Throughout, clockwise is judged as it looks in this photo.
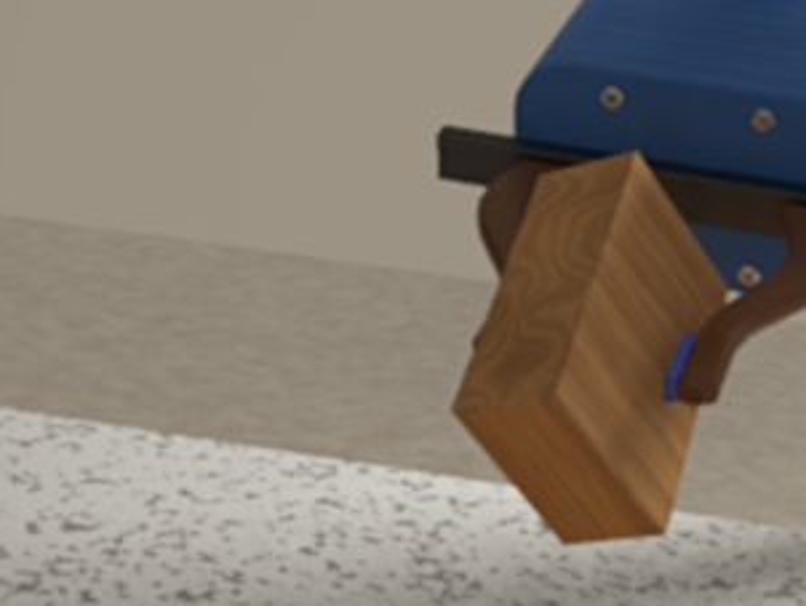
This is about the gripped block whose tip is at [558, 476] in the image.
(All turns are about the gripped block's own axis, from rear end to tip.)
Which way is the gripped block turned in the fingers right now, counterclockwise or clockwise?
counterclockwise
